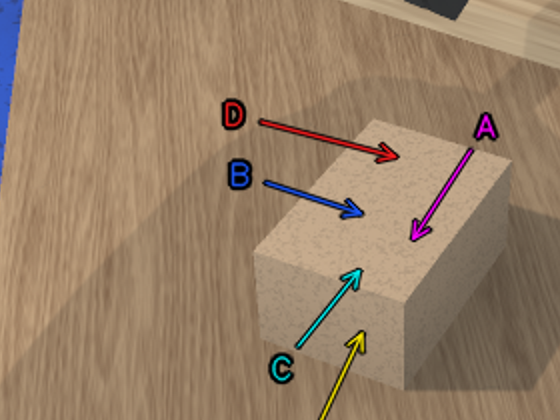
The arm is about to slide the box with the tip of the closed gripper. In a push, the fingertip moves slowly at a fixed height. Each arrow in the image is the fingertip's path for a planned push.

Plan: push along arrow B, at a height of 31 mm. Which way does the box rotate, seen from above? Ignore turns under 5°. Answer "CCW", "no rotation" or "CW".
no rotation
